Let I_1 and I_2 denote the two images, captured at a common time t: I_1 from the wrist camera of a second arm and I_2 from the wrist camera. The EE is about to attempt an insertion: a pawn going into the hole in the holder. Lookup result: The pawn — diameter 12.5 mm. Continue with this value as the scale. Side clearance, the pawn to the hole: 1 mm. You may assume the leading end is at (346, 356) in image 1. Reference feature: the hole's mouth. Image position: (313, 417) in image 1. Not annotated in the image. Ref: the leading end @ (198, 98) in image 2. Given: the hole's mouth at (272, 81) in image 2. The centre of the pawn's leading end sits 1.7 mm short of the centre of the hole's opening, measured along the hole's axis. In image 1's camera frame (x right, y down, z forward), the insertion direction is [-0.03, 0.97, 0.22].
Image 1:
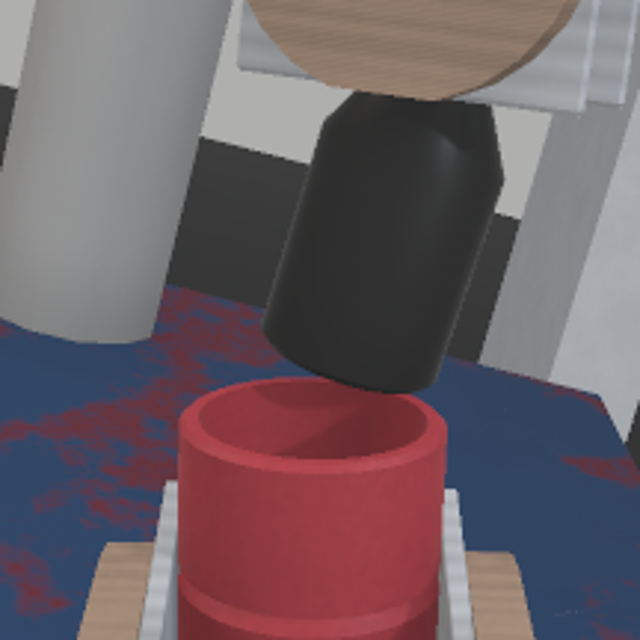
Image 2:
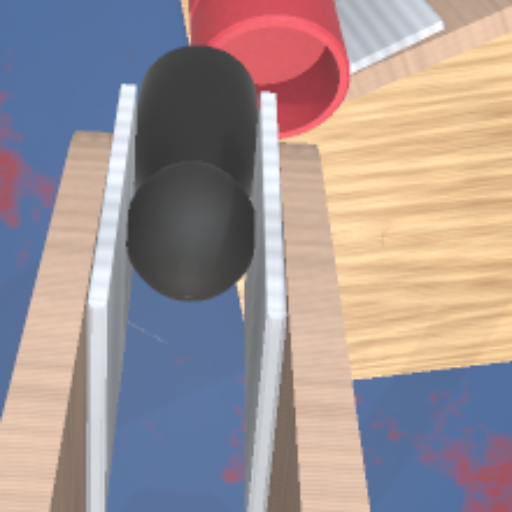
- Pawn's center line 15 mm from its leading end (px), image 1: (414, 148)
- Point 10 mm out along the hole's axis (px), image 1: (317, 263)
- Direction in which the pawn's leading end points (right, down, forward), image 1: [-0.29, 0.92, 0.25]
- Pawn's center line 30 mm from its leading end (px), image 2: (189, 256)
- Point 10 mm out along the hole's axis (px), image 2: (281, 146)
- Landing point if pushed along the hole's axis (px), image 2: (197, 88)
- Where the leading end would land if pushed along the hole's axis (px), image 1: (346, 380)

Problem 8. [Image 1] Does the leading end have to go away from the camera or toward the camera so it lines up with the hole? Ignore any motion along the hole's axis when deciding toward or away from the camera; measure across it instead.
Toward

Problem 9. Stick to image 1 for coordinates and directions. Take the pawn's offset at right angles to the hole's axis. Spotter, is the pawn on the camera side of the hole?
No

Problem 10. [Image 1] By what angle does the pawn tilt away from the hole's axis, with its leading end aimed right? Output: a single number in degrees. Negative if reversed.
-15

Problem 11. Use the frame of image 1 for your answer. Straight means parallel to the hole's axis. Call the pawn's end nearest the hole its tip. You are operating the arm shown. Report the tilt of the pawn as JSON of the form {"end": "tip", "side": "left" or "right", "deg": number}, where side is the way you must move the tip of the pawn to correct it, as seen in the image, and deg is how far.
{"end": "tip", "side": "right", "deg": 15}

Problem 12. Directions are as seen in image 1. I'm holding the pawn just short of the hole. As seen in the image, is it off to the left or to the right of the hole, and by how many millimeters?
To the right, 2 mm

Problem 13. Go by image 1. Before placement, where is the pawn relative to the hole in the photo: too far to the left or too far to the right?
It's too far to the right.

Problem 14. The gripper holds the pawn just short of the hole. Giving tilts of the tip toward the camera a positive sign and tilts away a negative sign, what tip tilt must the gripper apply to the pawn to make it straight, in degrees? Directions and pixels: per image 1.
+2°

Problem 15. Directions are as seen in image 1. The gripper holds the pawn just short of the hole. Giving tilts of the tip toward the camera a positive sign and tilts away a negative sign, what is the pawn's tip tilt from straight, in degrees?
-2°

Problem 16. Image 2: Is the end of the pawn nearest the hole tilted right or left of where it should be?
right

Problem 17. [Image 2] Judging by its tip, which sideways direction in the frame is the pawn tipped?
Right

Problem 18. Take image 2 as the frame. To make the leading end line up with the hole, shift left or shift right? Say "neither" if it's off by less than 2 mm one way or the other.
Right

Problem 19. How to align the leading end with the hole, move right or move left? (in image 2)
Right
